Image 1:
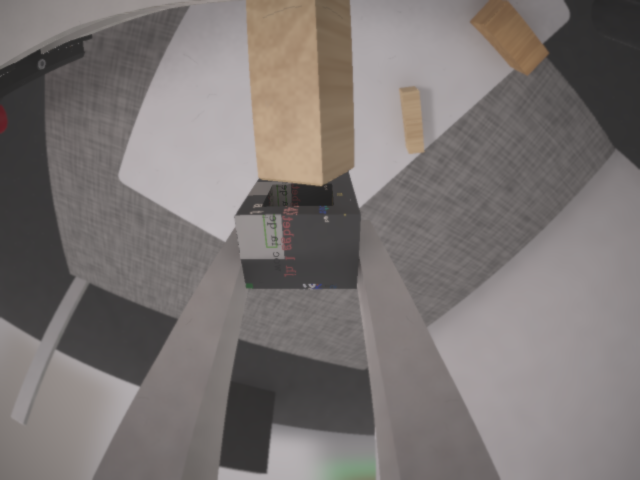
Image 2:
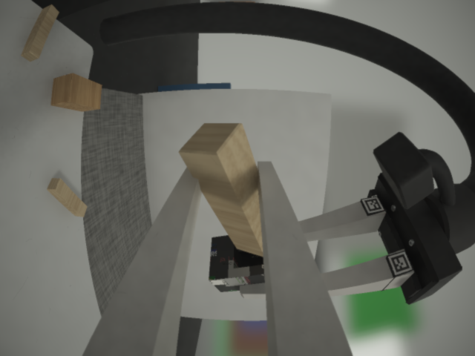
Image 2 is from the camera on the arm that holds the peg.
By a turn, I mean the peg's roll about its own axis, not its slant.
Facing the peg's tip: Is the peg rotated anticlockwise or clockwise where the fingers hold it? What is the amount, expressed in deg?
26.6° anticlockwise
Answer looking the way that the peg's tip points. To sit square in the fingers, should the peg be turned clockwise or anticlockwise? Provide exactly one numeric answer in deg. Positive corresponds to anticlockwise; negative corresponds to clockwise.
+26.6
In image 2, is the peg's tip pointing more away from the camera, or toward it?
Away
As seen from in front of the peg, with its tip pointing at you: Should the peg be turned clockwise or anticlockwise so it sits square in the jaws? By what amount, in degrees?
26.6° clockwise
